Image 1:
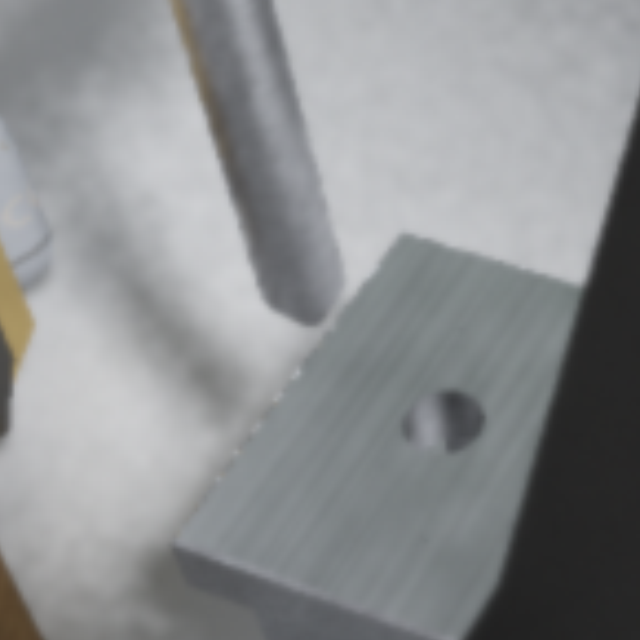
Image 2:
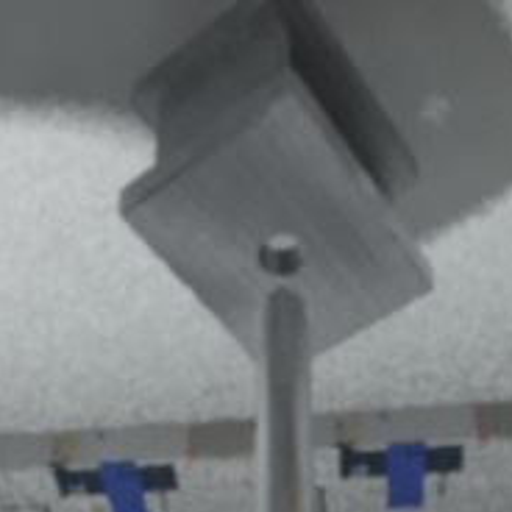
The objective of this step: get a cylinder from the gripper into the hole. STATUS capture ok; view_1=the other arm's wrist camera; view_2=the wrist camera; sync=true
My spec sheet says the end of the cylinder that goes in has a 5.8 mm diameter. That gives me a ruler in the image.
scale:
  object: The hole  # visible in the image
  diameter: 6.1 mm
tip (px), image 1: (312, 317)
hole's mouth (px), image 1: (443, 422)
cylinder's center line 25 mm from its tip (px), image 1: (233, 41)
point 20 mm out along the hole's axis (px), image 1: (401, 240)
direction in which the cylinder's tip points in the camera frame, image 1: [0.03, 0.71, 0.70]
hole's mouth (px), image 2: (281, 255)
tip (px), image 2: (281, 292)
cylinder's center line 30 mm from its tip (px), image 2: (285, 485)
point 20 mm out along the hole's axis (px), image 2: (283, 361)
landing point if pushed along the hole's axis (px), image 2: (280, 204)
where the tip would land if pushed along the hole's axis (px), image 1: (355, 466)
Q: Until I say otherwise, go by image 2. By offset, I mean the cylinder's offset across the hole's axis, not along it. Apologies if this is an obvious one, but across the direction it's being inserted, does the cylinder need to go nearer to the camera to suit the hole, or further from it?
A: further
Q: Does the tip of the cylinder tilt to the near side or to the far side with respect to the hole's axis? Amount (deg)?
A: 0°
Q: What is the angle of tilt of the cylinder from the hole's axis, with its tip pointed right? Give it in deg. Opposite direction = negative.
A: 0
